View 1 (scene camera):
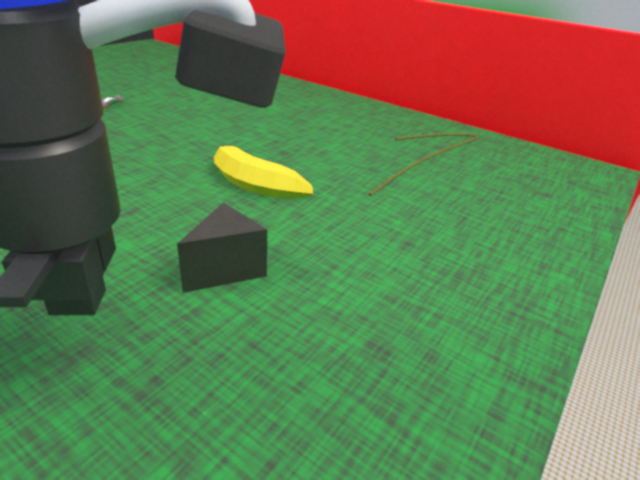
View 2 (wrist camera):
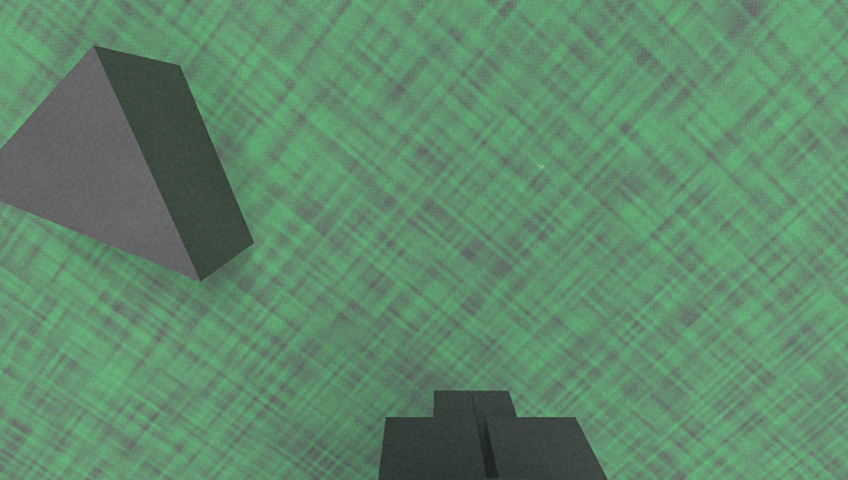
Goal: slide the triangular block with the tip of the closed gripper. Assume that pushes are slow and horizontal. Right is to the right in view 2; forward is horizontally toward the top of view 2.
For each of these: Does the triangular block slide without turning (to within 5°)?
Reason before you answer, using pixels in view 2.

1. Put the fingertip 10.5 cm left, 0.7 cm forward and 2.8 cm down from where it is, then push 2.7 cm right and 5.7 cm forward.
Center of mass: [136, 168]
Path: [139, 353] to [202, 179]
Looking along the push, its line passes 2.1 cm right of the center of mass.
Pushing on the right turns it counterclockwise.
Answer: No
